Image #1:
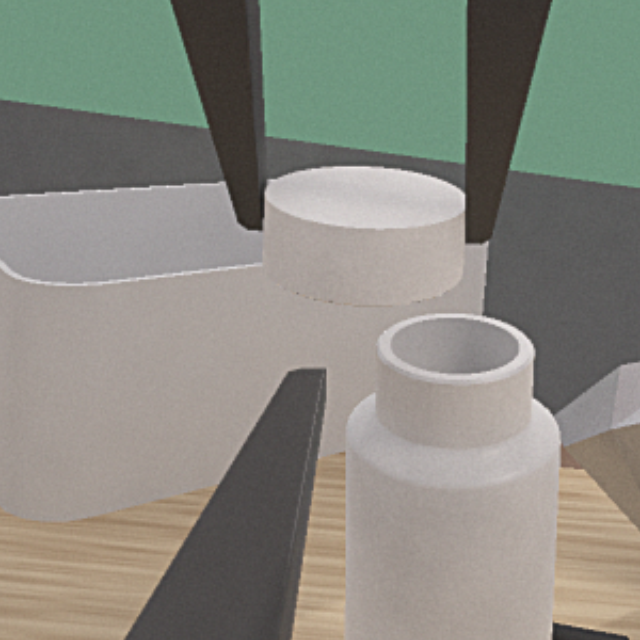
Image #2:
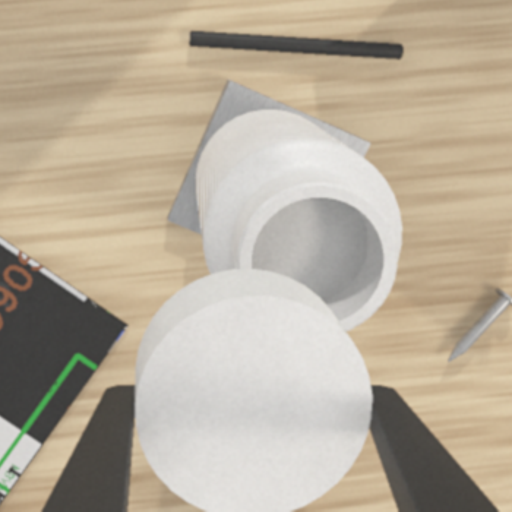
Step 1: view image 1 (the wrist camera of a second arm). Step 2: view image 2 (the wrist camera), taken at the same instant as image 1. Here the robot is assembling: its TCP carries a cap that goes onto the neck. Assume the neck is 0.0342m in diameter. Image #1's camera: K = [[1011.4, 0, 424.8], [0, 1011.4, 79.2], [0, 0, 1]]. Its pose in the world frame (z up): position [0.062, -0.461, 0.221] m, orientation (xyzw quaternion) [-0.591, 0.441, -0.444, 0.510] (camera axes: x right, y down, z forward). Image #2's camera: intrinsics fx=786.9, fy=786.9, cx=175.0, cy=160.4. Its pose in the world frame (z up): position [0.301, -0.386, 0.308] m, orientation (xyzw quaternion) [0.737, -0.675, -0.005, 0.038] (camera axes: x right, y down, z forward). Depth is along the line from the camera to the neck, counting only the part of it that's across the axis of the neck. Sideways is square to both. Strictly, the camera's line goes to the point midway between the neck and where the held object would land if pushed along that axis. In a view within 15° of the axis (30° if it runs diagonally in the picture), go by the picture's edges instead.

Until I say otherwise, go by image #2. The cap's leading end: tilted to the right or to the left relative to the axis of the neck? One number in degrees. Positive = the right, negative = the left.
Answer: -3
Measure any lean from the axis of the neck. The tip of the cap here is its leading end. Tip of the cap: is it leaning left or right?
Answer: Left.
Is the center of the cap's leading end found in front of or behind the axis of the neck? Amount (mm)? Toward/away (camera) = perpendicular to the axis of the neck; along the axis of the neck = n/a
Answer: behind, 7 mm
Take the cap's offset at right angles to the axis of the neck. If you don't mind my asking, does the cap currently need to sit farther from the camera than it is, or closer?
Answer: closer
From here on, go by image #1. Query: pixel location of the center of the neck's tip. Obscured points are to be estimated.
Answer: (454, 344)
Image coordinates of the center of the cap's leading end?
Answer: (363, 265)
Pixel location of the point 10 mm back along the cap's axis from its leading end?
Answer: (366, 218)
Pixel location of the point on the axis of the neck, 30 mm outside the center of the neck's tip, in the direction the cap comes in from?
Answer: (458, 211)
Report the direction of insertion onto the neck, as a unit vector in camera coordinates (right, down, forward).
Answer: [-0.02, 0.98, 0.18]
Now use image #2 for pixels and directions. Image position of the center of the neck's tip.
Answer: (317, 262)
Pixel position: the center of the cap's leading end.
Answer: (242, 371)
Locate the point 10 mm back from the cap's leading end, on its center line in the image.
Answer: (250, 396)
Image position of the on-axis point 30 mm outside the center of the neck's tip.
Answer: (348, 312)
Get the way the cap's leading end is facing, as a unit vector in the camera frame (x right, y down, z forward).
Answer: [-0.05, -0.16, 0.99]
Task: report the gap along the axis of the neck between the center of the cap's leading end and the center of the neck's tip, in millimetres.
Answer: 22 mm
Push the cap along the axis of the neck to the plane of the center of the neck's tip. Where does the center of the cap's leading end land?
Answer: (234, 327)
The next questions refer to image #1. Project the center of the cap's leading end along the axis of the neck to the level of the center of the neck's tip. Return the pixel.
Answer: (362, 368)
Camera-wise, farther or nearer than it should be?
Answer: Nearer
